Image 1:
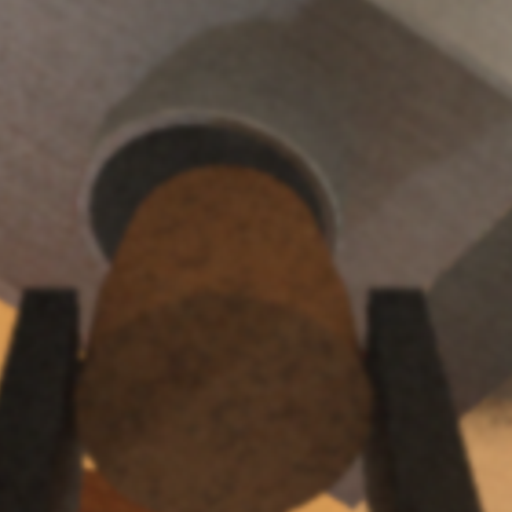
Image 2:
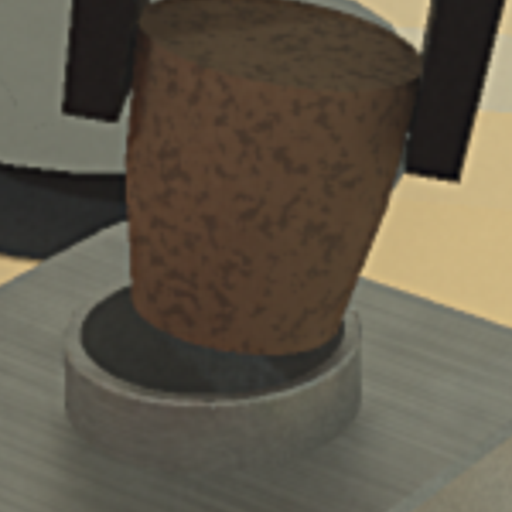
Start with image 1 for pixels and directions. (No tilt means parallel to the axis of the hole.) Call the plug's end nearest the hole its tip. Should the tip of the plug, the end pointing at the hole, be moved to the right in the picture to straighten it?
Yes
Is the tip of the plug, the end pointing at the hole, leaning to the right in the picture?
No
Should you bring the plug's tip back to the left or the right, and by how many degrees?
The right, 8.0°
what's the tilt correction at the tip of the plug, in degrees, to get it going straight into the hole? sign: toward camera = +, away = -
+7.2°
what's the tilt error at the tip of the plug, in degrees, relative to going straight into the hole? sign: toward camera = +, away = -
-7.2°
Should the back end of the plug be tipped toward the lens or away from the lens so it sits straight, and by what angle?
Away from the lens, 7.2°
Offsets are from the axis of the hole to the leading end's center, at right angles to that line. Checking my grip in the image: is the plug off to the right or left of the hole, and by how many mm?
Right, 2.9 mm
